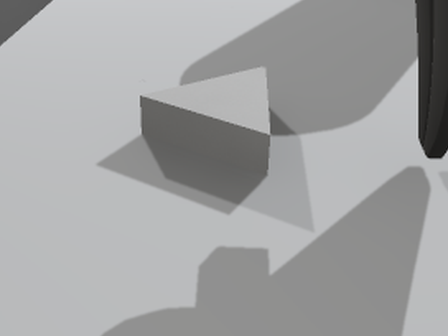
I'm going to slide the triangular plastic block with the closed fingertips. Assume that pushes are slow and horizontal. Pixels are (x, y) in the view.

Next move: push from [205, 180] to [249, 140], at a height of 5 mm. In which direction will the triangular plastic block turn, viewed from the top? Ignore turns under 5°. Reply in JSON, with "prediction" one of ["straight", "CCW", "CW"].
{"prediction": "CCW"}
